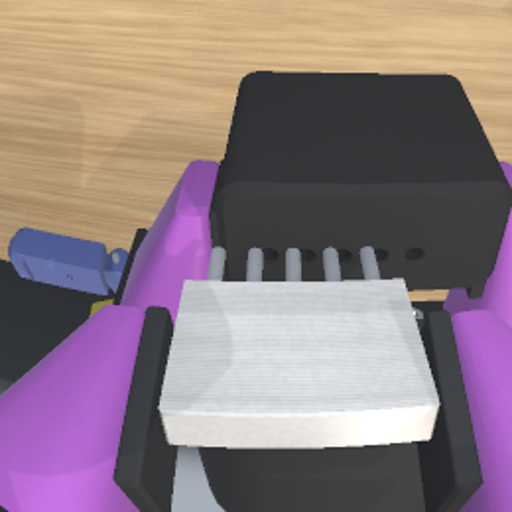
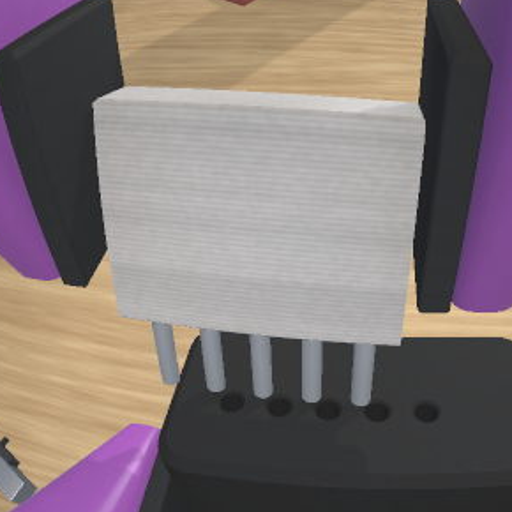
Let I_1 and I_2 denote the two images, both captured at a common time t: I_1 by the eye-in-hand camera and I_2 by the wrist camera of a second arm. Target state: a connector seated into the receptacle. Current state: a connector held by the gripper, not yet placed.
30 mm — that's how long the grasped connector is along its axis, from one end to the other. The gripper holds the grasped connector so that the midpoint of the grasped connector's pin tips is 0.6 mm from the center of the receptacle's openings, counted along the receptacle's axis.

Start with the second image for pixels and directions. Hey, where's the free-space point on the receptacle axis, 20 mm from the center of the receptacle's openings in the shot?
[323, 253]
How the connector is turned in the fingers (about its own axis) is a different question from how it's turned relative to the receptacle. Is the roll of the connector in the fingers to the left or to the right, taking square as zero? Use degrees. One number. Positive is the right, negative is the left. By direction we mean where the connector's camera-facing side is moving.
0
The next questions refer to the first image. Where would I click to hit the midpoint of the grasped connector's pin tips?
[292, 253]
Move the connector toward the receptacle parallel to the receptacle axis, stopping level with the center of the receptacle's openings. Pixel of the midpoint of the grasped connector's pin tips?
[292, 250]
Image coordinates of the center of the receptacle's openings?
[342, 256]
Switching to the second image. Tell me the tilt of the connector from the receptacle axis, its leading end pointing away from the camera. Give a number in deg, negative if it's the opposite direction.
-8
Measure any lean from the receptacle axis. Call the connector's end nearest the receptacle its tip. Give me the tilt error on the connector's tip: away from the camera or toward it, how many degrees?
Toward the camera, 8°
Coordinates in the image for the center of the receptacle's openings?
[327, 408]
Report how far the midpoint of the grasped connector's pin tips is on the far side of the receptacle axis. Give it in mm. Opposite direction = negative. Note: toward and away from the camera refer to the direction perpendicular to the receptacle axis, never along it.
2
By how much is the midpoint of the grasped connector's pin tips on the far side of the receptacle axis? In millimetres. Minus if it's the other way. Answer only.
2
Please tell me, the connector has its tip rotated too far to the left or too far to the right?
Too far to the left.
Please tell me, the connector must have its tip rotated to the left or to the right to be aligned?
To the right.
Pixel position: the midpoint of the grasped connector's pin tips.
[263, 391]
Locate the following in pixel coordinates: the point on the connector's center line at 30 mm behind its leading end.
[257, 103]
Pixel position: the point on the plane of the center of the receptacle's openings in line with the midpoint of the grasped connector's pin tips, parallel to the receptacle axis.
[263, 395]
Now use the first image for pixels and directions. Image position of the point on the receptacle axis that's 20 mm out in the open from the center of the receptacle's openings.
[351, 374]
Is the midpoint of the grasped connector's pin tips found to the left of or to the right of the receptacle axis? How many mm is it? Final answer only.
left, 7 mm
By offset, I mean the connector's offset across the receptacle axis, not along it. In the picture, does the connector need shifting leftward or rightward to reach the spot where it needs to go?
It needs shifting rightward.
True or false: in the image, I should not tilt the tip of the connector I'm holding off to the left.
True
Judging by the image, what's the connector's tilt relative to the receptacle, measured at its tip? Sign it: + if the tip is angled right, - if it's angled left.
-2°
